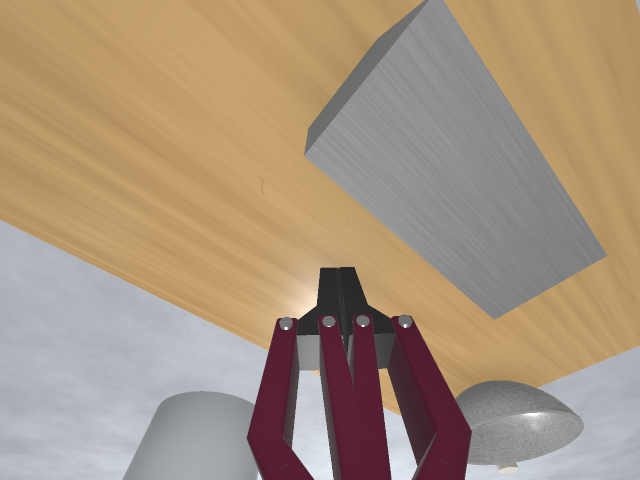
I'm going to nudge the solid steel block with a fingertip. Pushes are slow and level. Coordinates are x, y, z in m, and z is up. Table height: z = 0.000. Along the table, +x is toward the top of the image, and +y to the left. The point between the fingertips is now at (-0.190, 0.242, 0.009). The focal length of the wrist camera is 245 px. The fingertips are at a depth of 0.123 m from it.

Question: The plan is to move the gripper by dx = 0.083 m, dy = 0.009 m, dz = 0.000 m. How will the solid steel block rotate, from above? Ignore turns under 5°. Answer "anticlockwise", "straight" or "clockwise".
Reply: clockwise

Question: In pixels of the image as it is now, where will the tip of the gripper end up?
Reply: (317, 91)
